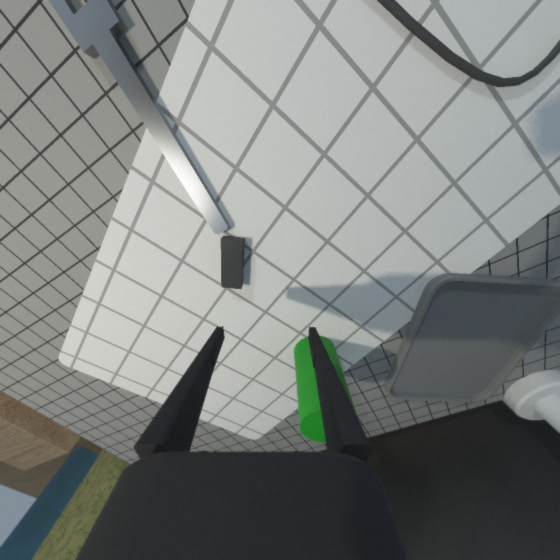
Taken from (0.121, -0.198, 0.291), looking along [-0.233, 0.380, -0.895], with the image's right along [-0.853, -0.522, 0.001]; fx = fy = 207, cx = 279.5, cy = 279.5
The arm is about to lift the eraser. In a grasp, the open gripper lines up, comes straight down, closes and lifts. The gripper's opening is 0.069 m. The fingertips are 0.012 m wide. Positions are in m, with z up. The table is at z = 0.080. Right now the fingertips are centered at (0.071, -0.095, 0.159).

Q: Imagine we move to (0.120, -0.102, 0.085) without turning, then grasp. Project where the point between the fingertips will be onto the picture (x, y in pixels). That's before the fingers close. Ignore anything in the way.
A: (233, 262)

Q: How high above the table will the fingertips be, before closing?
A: 0.005 m

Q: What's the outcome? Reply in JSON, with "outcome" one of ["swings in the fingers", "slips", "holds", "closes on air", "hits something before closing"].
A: {"outcome": "holds"}

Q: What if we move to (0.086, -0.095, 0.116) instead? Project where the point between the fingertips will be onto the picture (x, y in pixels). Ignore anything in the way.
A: (256, 296)

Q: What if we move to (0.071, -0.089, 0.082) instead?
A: (267, 290)

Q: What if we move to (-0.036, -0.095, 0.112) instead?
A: (350, 342)

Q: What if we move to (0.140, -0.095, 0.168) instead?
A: (181, 301)

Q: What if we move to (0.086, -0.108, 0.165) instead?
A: (258, 317)

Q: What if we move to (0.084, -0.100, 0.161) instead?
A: (254, 323)

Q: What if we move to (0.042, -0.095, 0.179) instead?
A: (298, 365)

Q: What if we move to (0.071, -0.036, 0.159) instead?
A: (234, 374)
